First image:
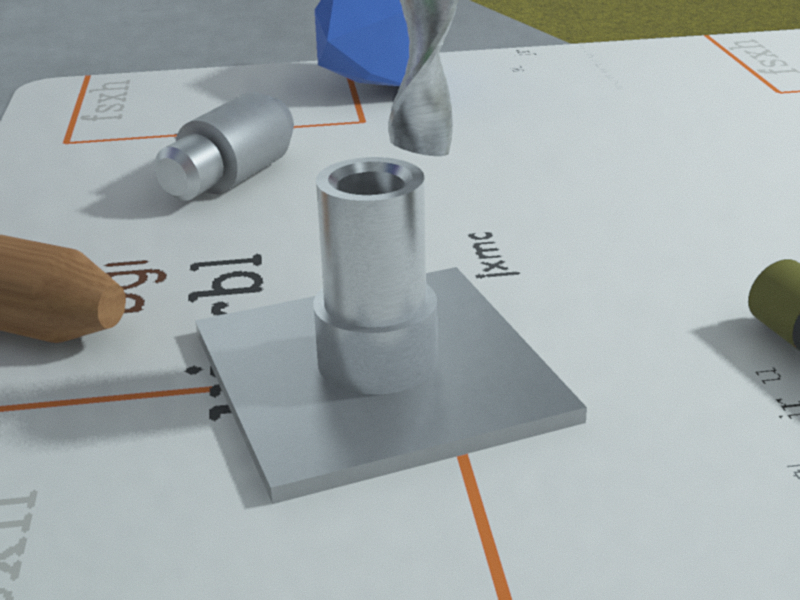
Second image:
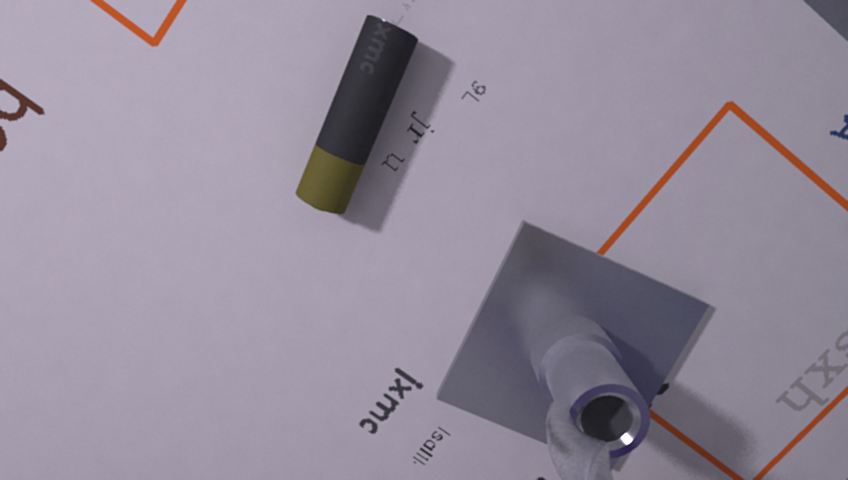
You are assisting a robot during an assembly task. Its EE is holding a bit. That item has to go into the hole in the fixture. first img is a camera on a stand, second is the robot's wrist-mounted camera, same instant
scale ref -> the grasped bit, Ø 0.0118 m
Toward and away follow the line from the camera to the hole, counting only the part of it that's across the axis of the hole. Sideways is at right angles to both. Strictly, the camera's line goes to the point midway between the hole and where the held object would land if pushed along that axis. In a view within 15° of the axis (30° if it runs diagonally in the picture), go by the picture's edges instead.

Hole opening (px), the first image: [370, 177]
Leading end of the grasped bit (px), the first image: [419, 146]
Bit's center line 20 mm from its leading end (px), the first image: [424, 43]
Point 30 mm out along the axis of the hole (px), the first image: [363, 10]
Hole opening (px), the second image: [608, 422]
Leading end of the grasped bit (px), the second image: [561, 424]
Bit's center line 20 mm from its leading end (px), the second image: [587, 466]
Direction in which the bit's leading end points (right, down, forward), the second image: [-0.03, -0.12, 0.99]
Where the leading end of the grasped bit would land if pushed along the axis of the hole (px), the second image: [559, 417]
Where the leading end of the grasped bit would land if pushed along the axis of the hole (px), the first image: [419, 160]
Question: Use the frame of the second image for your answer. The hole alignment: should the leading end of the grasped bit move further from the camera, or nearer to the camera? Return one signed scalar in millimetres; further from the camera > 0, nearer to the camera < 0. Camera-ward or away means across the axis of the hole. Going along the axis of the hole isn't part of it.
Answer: +6.1
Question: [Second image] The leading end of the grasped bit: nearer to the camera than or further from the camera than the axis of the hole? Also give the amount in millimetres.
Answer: Nearer, 6.1 mm
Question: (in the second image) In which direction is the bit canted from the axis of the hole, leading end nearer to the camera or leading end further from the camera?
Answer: Further
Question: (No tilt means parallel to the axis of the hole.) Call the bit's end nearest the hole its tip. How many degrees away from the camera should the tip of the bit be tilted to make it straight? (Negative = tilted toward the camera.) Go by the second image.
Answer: -5.2°
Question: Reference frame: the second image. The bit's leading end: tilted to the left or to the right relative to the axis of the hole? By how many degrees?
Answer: Left, 4.7°
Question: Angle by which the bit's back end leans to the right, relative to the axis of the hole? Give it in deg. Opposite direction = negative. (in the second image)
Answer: +4.7
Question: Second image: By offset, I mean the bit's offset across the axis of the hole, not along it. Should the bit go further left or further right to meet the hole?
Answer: right
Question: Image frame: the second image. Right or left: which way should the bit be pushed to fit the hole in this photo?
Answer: It should be pushed to the right.
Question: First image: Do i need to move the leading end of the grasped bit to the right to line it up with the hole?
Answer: No
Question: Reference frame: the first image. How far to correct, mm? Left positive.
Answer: 9.0 mm
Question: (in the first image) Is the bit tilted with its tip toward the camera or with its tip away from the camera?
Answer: It's tilted 6.1° with its tip away from the camera.
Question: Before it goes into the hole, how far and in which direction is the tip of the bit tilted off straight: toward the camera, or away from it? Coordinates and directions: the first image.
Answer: 6.1° away from the camera
